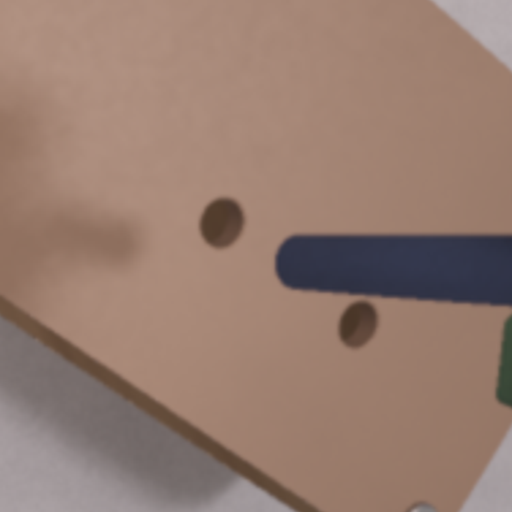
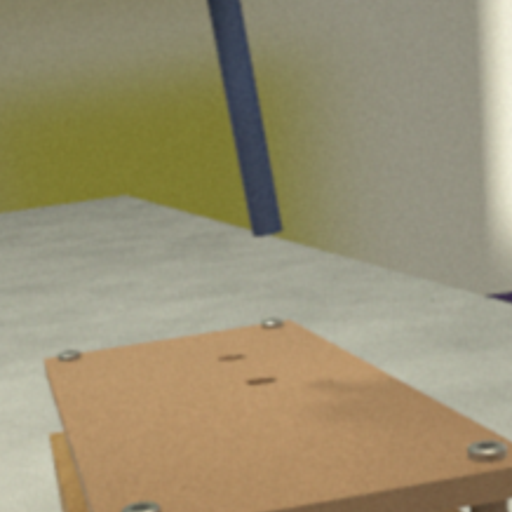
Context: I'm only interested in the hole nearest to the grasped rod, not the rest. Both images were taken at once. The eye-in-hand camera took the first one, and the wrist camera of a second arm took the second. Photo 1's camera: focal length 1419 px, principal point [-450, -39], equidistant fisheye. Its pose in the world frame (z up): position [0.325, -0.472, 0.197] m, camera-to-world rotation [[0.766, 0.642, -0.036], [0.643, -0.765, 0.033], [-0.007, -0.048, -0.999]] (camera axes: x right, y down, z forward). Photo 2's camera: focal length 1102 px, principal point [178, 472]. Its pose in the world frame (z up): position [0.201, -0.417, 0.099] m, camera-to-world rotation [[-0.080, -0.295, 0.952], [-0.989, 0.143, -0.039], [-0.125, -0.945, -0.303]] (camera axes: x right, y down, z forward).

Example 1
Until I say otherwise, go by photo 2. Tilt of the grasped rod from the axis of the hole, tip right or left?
right
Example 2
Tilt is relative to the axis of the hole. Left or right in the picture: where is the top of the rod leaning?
Left
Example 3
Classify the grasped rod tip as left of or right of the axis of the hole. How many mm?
right, 4 mm
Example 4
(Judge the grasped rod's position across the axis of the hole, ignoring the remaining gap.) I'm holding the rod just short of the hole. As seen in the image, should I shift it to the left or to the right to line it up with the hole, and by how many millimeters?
To the left, 4 mm
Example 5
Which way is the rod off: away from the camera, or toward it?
toward
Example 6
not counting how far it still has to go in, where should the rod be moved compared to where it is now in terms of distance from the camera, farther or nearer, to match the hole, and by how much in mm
farther, 3 mm
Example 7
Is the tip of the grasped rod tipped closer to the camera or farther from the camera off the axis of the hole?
farther
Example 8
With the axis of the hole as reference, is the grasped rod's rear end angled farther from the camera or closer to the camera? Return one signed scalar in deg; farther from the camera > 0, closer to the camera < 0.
-5
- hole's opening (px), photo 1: [223, 223]
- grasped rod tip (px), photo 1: [298, 261]
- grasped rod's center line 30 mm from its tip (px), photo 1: [489, 269]
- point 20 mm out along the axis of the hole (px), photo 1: [310, 248]
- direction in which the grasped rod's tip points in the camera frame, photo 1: [0.00, 0.17, 0.99]
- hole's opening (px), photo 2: [261, 380]
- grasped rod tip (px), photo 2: [267, 232]
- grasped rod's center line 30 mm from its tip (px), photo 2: [232, 49]
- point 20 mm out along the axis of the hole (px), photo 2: [249, 269]
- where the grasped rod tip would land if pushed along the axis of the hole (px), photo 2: [282, 382]
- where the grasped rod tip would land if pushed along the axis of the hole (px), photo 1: [183, 226]
